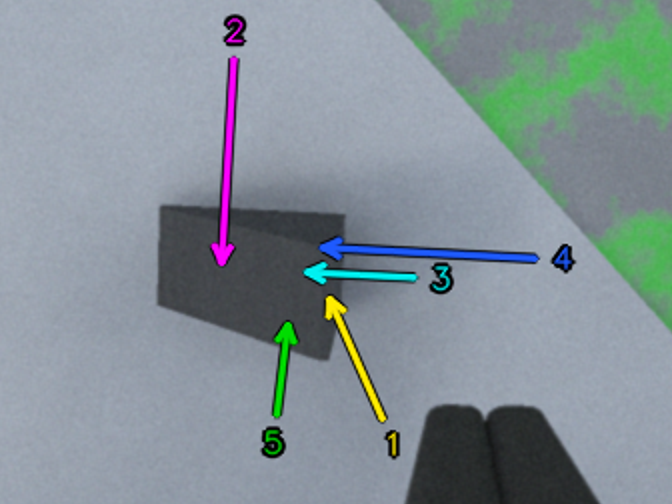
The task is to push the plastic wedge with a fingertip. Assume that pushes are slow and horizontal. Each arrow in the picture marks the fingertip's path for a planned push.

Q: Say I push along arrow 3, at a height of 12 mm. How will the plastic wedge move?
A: It slides along with almost no turn.

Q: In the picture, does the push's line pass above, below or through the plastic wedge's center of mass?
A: Through it

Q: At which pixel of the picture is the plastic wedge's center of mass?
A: (270, 272)

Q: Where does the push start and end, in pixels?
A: From (414, 277) to (307, 272)
